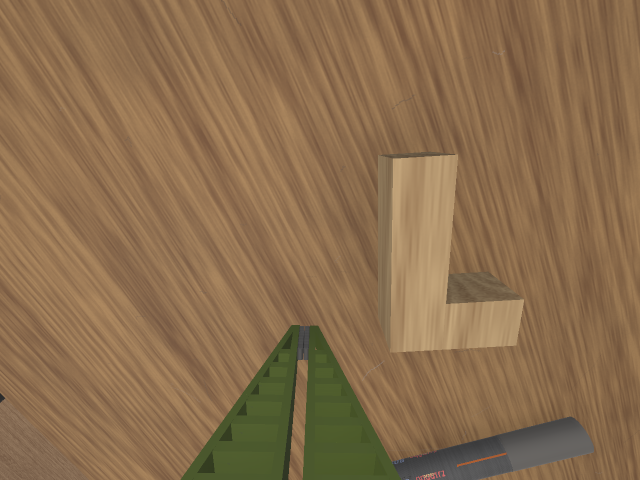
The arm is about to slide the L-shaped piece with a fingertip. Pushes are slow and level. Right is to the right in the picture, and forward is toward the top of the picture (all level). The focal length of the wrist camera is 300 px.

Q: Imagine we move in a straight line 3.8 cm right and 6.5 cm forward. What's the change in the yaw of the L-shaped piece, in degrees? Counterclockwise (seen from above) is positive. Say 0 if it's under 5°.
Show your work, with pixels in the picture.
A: The push goes from [304, 331] to [409, 173].
In the picture, it goes mostly up.
The center of mass is at [426, 268]. Projected to the push's height, it's at [429, 272].
The push's line passes left of the center of mass.
Pushing up, left of the center of mass, turns it clockwise.
Answer: -17

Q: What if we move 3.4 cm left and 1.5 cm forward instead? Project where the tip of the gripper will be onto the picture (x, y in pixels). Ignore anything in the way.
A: [220, 299]
